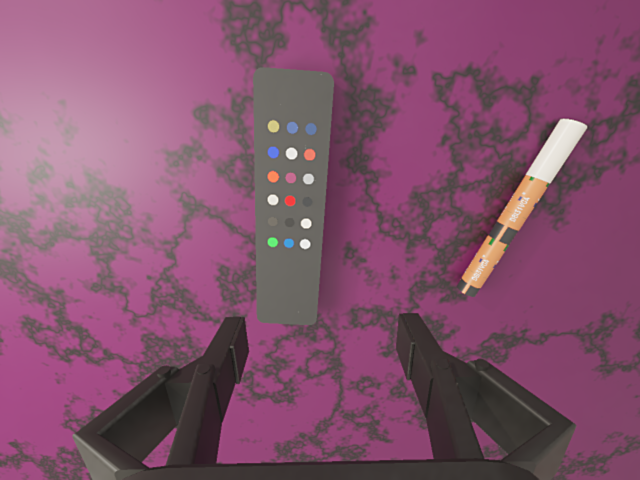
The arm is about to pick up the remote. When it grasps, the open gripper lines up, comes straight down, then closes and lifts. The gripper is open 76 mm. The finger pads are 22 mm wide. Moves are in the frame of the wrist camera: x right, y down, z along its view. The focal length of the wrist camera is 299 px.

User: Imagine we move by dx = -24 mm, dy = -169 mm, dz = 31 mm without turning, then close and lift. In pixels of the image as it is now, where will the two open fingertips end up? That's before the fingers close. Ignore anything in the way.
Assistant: [220, 42] and [344, 39]

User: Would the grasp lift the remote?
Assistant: No

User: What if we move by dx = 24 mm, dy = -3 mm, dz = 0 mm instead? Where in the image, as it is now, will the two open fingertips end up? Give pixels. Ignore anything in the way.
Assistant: [294, 328] and [444, 325]

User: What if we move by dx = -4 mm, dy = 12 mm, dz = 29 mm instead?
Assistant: [253, 339] and [378, 336]

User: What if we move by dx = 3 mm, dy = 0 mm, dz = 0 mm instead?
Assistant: [253, 334] and [403, 331]

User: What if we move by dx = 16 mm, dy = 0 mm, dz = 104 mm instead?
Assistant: [295, 295] and [384, 293]

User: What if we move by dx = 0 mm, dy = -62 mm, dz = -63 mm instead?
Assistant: [195, 193] and [451, 187]

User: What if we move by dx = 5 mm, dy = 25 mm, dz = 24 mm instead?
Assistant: [265, 364] and [395, 361]

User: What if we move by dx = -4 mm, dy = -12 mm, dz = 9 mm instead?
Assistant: [244, 305] and [385, 302]
